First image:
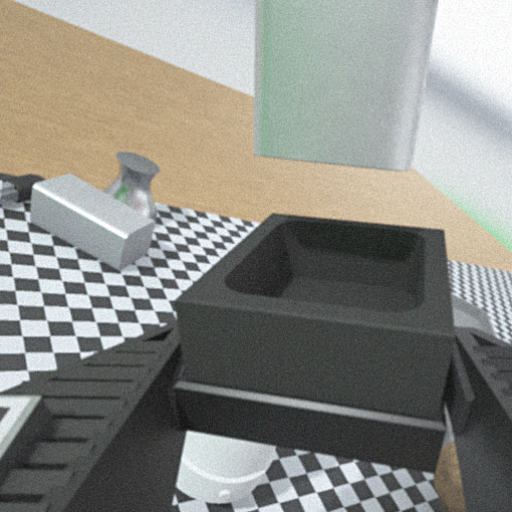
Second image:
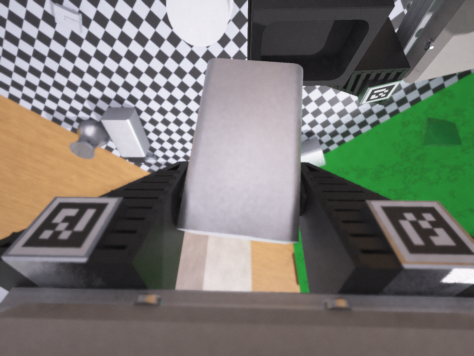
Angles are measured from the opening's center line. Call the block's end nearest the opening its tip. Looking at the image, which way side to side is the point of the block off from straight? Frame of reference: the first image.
Left
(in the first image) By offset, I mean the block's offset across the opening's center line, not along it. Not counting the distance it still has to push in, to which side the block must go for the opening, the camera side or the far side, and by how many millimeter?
To the camera side, 23 mm.
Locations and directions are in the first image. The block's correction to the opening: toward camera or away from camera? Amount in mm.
Toward camera, 23 mm.
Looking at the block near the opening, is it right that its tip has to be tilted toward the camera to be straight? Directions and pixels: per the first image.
No
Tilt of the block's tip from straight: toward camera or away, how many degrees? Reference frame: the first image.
Toward, 5°
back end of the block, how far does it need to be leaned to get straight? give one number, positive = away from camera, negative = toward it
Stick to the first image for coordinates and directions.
-5°
